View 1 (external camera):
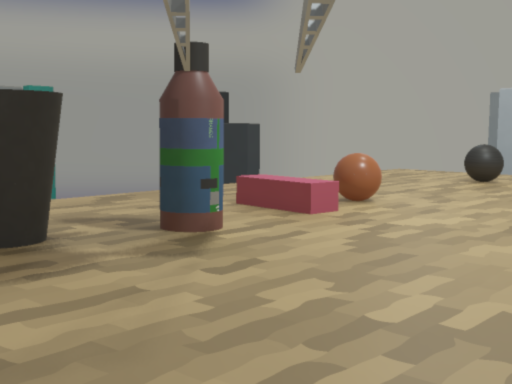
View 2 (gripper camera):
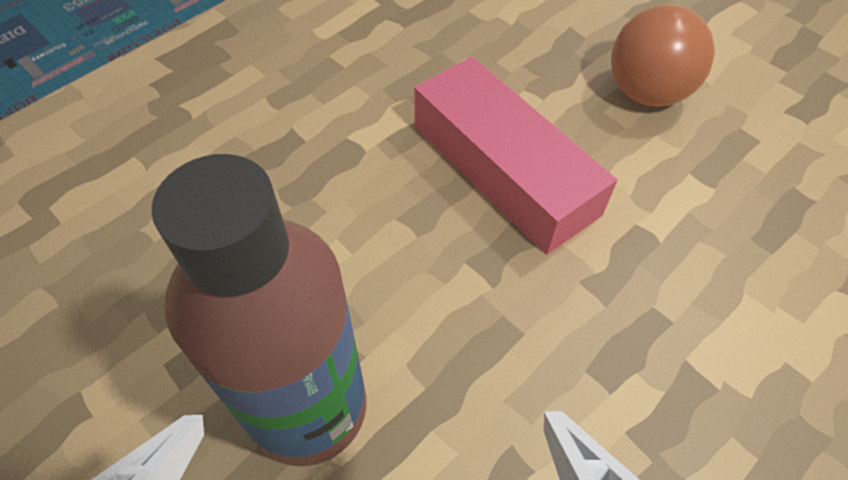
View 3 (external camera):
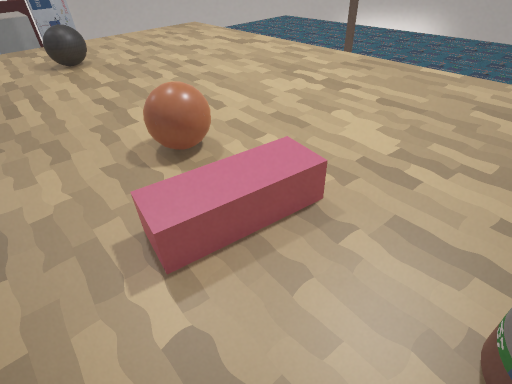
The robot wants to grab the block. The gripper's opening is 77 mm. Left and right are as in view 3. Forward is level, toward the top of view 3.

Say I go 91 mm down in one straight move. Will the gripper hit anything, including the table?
No
